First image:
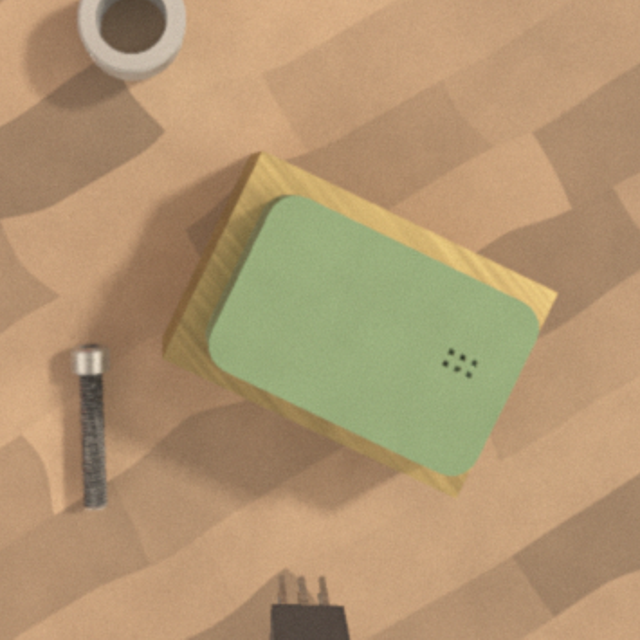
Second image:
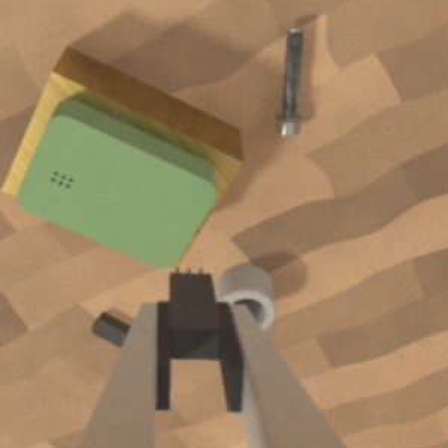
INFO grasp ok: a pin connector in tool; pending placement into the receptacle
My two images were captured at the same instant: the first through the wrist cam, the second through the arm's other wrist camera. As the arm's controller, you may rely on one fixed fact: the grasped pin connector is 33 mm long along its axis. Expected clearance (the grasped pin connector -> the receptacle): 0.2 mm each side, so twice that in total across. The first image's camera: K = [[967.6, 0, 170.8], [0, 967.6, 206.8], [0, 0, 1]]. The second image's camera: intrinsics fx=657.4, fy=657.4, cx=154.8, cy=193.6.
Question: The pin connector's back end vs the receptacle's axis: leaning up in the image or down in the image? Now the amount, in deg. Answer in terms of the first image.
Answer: down, 16 deg

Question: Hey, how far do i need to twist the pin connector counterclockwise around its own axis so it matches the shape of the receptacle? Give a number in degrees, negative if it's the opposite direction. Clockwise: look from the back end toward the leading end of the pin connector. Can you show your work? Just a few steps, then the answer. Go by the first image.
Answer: Across its leading end, its midline runs from (277, 586) to (324, 587)
Matched to the receptacle, that would run from (280, 577) to (321, 595)
So it's rolled about 25° counterclockwise
So: -25

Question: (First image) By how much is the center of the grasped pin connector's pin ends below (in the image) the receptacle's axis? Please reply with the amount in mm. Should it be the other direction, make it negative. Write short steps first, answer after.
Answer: Leading end at (300, 586), receptacle at (460, 363)
Gap along the axis ≈ 68.1 mm
Pushed straight in, it lands at (251, 439)
Its miss has a component of 75.6 px down in the image
Scale that way ≈ 5.04 px/mm
Offset = 75.6 / 5.04 = 15.0 mm
So: 15.0

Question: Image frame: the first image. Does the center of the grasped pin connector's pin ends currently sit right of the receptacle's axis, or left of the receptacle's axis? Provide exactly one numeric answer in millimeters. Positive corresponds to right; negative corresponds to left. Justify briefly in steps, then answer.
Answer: Leading end at (300, 586), receptacle at (460, 363)
Gap along the axis ≈ 68.1 mm
Pushed straight in, it lands at (251, 439)
Its miss has a component of 208.1 px left
Scale that way ≈ 5.07 px/mm
Offset = 208.1 / 5.07 = 41.0 mm
So: -41.0
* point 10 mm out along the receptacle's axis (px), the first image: (476, 374)
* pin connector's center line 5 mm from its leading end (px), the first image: (304, 614)
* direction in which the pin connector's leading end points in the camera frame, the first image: [0.03, -0.31, 0.95]
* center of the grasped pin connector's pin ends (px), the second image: (188, 275)
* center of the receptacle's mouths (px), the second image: (62, 180)
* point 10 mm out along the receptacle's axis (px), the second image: (56, 195)
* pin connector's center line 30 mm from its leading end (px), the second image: (194, 337)
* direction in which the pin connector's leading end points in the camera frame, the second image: [0.01, -0.24, 0.97]
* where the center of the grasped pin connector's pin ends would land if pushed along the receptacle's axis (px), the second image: (191, 141)

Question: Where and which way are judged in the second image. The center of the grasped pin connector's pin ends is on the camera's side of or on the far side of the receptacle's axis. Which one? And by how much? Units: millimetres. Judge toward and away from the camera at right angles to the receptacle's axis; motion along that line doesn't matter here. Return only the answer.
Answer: camera's side, 23.2 mm

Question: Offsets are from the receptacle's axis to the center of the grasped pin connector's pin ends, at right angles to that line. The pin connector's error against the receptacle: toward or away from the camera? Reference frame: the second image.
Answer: Toward

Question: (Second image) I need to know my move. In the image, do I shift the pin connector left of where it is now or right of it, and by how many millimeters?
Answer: Left of it, 37.0 mm

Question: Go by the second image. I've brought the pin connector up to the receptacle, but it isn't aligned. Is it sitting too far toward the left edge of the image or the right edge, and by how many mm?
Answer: The right edge, 37.0 mm
